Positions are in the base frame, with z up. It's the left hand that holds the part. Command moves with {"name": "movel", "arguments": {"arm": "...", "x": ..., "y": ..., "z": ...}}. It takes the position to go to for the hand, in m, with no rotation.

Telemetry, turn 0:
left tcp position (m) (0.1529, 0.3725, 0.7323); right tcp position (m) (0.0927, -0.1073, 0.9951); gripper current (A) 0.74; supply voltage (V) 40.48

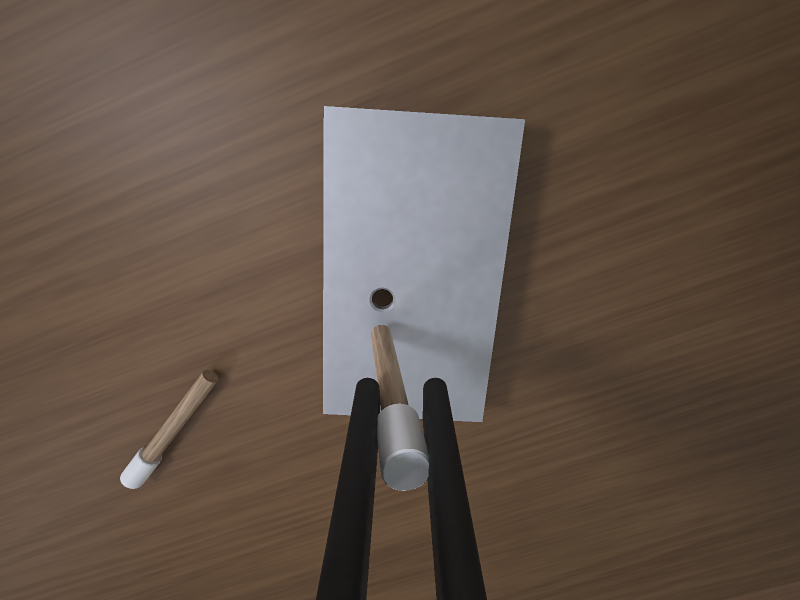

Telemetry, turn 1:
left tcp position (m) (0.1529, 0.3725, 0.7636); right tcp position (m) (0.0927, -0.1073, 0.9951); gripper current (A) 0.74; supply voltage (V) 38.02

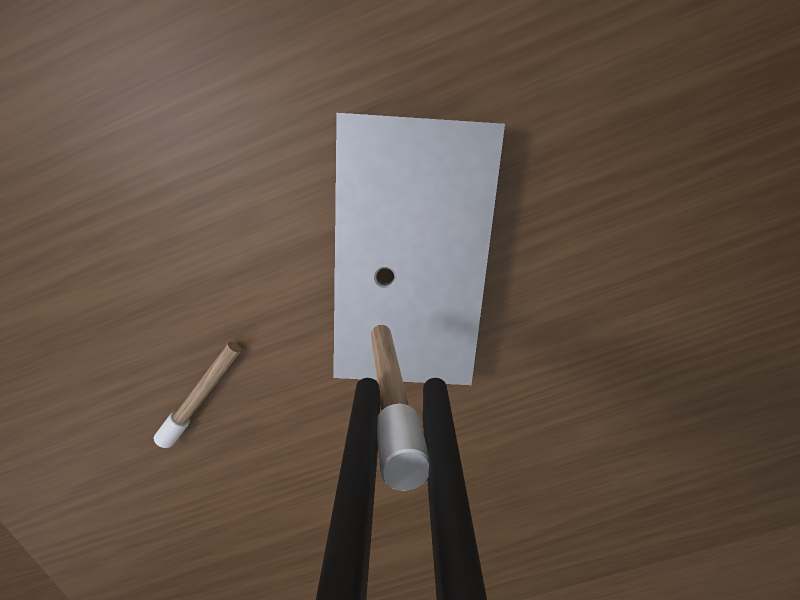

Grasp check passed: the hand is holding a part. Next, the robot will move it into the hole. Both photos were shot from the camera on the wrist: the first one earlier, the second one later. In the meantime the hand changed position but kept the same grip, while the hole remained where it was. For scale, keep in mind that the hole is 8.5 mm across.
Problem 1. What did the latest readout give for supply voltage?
38.02 V
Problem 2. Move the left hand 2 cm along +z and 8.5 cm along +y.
{"name": "movel", "arguments": {"arm": "left", "x": 0.1529, "y": 0.4575, "z": 0.7836}}
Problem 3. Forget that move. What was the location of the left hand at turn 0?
(0.1529, 0.3725, 0.7323)
